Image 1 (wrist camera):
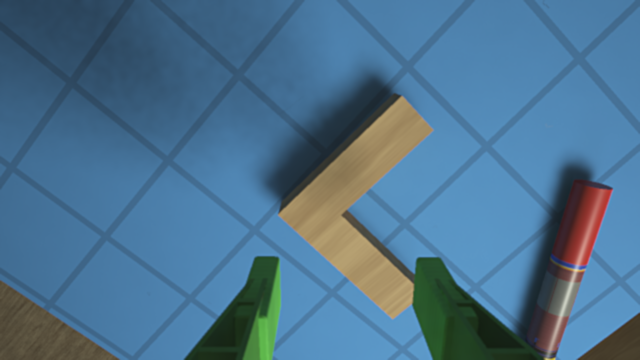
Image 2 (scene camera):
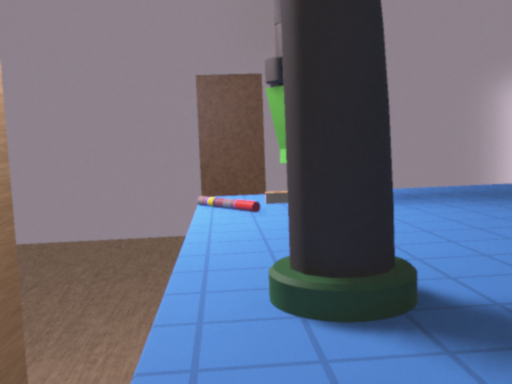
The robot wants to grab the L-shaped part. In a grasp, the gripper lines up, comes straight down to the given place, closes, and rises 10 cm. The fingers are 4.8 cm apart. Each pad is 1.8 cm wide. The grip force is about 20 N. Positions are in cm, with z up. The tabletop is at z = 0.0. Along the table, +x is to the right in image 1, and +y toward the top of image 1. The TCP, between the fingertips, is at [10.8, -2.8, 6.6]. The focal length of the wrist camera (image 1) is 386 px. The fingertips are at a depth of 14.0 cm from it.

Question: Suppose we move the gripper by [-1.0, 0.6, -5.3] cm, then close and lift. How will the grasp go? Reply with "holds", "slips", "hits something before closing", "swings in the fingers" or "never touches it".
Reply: holds

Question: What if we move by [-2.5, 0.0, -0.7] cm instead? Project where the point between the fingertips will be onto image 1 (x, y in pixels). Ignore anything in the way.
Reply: [280, 271]

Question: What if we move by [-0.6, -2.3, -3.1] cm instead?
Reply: [328, 290]

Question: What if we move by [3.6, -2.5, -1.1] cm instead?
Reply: [432, 321]

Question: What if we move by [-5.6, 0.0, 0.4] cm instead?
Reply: [187, 288]

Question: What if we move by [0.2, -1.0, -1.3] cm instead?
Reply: [349, 285]

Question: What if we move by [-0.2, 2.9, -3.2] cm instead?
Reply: [339, 180]

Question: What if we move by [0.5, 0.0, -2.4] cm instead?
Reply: [356, 251]

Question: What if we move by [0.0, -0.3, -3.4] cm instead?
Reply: [342, 247]
